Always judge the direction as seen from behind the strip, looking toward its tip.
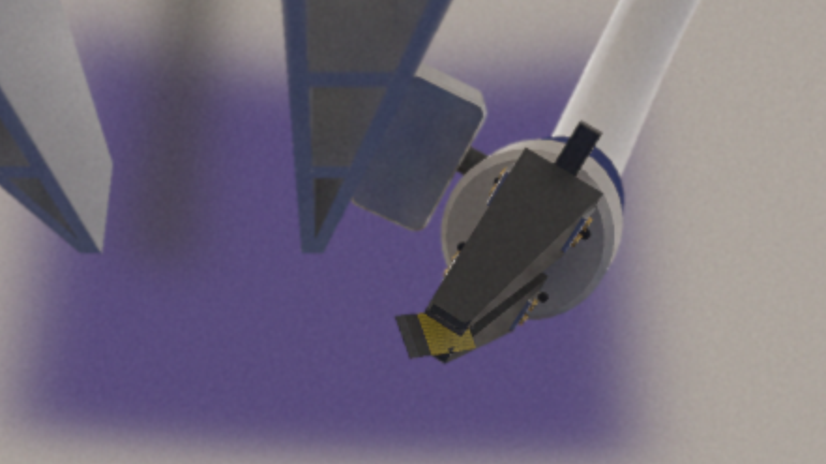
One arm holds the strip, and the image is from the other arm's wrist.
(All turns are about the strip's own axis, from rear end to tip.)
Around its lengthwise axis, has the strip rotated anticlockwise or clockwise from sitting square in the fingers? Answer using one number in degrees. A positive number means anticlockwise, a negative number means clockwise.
28
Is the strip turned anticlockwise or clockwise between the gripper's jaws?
anticlockwise
